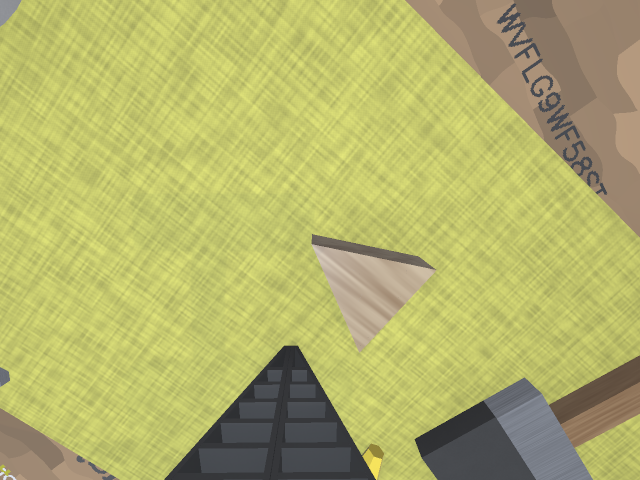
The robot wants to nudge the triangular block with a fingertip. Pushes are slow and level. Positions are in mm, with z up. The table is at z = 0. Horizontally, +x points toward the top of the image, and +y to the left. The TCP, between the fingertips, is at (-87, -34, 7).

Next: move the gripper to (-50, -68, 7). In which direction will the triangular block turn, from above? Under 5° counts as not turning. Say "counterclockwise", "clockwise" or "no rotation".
counterclockwise
